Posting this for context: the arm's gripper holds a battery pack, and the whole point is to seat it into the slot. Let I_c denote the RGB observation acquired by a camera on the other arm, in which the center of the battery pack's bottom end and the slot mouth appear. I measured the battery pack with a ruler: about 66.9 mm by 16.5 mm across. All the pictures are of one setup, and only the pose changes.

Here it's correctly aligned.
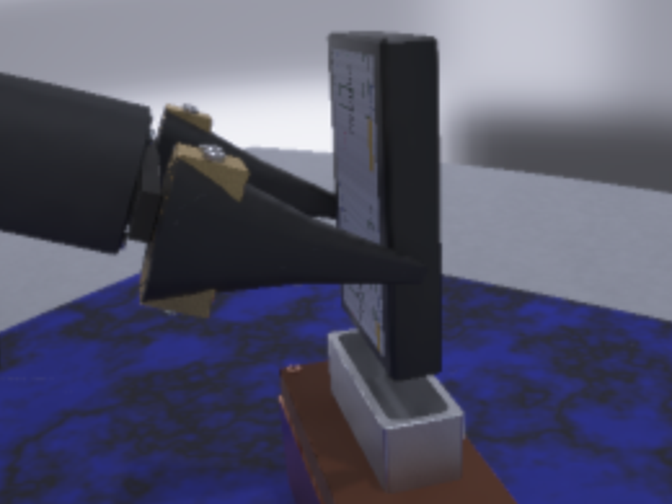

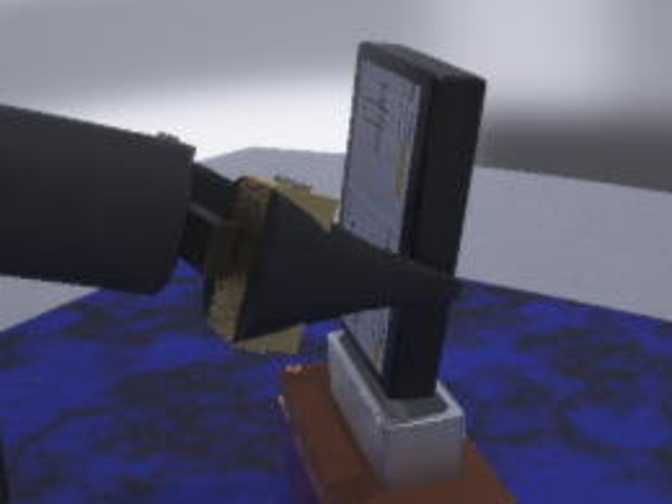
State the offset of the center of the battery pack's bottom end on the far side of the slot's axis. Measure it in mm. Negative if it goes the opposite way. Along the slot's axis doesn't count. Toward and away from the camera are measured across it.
3
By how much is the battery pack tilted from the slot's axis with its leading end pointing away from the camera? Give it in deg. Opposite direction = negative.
3
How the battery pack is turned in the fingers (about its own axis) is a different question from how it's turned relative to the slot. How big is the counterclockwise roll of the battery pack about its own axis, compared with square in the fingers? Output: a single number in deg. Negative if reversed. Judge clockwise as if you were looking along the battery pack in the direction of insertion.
-11
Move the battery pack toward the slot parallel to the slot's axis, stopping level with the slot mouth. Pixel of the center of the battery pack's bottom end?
(377, 365)

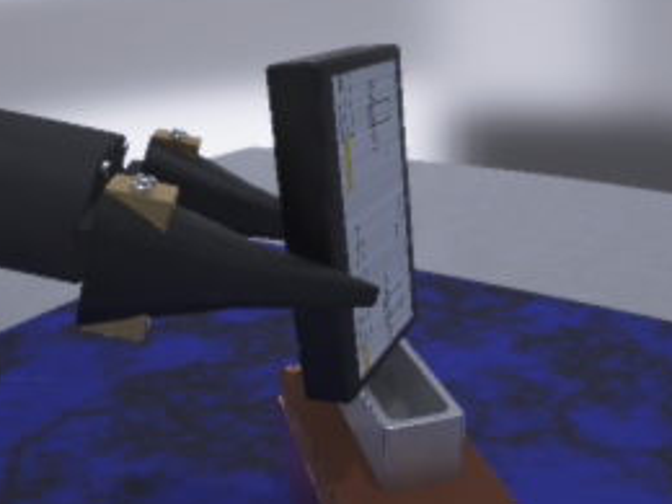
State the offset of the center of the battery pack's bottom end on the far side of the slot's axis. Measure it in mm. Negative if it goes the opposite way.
-4
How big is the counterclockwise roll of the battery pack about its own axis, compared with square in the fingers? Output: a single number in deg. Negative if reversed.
-28
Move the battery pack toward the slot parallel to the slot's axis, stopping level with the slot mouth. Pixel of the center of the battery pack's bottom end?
(367, 375)

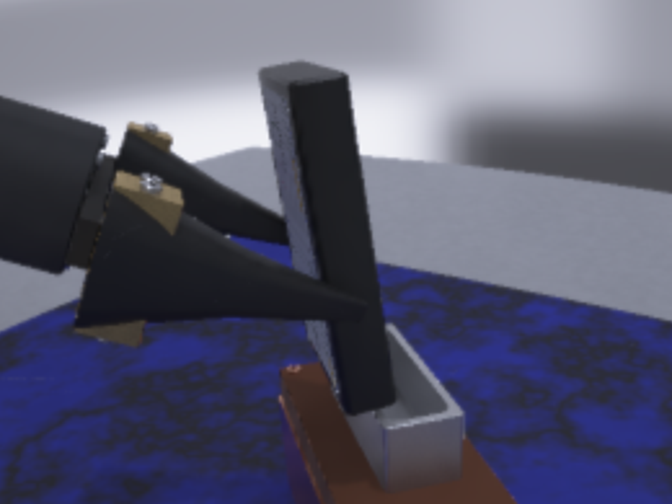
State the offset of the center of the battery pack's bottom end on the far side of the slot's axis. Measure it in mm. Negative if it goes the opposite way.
-3
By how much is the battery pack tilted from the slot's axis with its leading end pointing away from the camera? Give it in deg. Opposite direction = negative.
1
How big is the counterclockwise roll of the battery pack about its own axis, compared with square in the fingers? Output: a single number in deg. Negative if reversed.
0
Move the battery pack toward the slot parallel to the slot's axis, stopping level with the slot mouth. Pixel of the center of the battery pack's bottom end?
(348, 375)

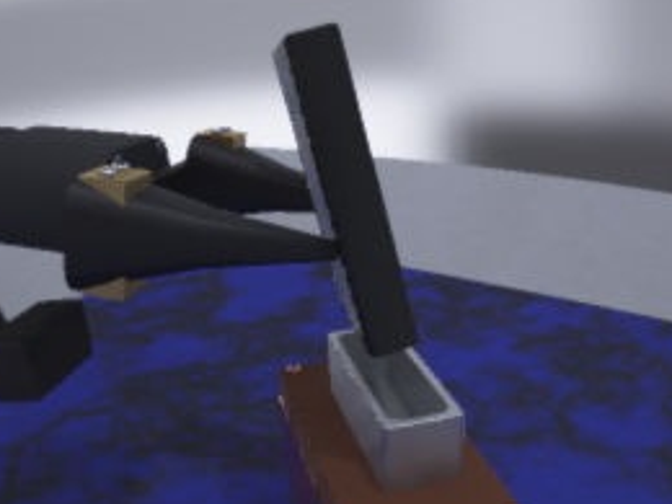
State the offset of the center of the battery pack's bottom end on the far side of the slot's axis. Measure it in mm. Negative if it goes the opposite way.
7
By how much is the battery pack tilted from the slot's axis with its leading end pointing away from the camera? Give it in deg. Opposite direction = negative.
-5
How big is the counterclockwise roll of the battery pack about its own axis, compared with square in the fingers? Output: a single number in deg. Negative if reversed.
21
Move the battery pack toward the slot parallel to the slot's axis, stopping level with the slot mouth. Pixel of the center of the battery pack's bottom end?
(378, 360)

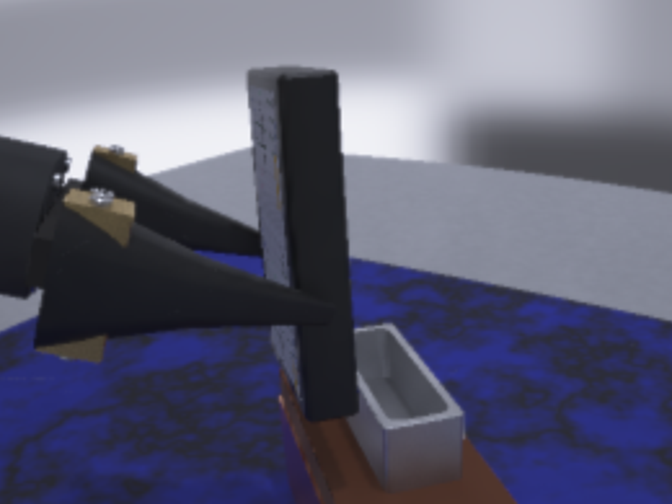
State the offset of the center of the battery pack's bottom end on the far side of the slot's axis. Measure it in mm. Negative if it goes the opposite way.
-8
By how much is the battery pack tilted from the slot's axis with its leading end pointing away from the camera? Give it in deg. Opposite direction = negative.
-2
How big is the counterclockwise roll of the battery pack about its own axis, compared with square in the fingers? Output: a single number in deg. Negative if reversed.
1
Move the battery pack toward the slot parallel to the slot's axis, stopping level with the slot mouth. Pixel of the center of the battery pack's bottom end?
(311, 384)

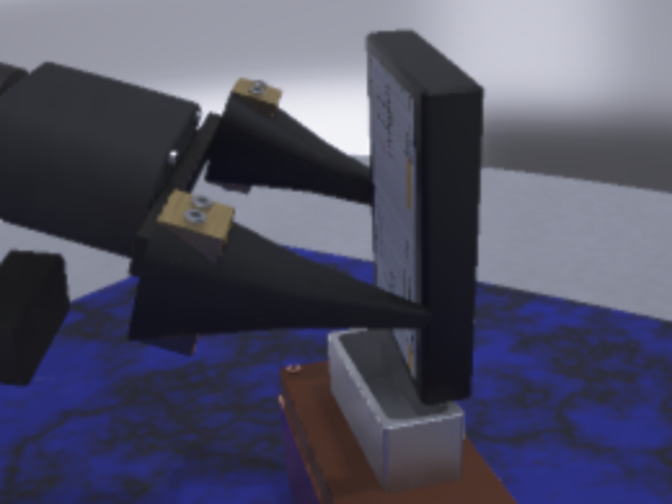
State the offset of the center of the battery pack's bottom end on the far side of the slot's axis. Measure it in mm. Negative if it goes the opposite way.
2
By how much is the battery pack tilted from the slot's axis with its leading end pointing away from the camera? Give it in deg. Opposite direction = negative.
11
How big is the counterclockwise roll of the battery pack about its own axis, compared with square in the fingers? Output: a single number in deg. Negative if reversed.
14
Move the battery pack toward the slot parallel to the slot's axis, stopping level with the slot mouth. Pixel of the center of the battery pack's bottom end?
(419, 365)

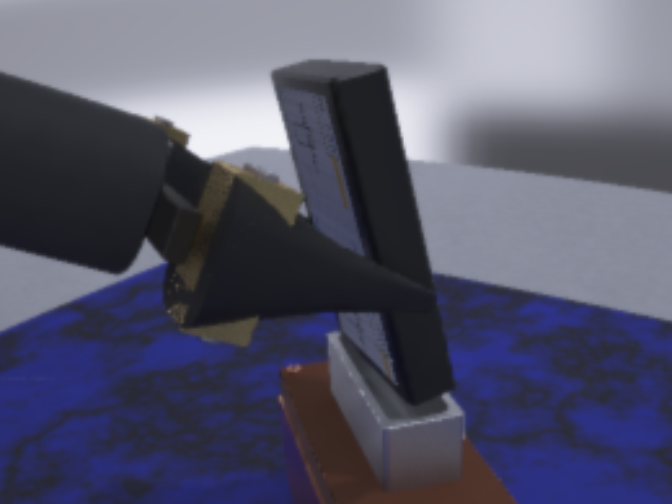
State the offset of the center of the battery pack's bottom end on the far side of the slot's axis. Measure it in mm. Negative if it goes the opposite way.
-3
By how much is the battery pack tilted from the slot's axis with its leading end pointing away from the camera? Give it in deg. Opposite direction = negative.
3
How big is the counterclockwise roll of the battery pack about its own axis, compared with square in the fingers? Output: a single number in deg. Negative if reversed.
-5
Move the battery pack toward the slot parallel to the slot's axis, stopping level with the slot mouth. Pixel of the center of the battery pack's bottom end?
(394, 372)
